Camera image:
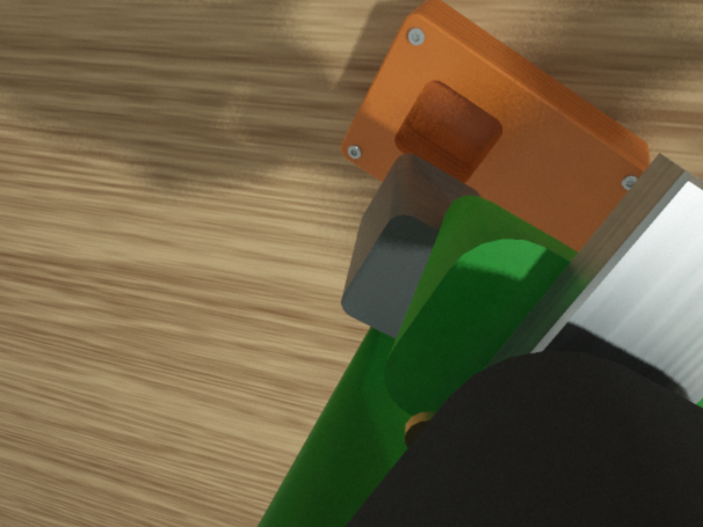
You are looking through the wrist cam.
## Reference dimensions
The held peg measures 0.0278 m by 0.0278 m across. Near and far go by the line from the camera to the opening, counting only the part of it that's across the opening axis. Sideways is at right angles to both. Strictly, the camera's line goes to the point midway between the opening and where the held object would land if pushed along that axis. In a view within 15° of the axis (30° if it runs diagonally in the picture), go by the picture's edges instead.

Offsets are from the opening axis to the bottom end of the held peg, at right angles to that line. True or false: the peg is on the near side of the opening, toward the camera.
False
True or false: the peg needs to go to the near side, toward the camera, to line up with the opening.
True
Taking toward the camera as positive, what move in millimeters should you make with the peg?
8.1 mm
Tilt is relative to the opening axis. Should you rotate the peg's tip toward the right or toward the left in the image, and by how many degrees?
Toward the right, 10°
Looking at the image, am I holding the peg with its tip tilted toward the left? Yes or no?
Yes
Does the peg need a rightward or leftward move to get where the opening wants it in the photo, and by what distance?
Leftward, 4.2 mm
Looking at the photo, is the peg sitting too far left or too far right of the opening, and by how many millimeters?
Too far right, 4.2 mm
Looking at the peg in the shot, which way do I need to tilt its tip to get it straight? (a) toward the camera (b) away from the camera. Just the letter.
a
